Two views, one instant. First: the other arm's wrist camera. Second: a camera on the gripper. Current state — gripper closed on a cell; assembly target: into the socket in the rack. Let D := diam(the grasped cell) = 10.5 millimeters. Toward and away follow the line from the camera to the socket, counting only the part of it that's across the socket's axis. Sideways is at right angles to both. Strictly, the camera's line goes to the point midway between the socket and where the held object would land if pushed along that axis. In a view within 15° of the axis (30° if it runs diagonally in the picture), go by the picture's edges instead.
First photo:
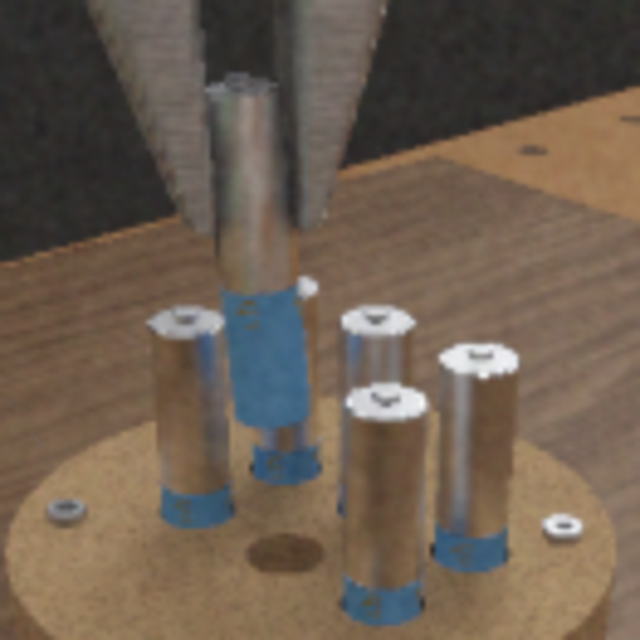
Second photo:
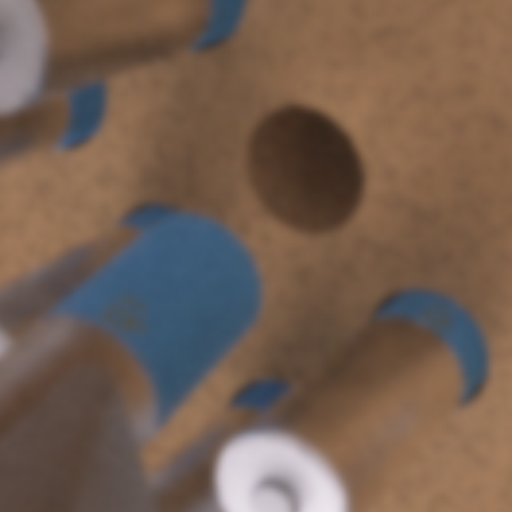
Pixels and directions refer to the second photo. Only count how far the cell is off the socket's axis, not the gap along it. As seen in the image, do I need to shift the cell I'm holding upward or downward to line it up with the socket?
upward

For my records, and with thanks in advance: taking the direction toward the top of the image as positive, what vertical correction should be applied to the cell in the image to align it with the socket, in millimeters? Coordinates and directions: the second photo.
+3.0 mm

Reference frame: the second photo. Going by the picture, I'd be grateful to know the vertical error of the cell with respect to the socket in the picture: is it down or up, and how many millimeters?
Down, 3.0 mm

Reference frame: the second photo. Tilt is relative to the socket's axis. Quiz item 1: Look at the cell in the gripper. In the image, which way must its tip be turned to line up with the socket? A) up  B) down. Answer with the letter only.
B

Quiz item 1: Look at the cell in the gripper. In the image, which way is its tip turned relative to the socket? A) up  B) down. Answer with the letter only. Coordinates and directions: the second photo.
A
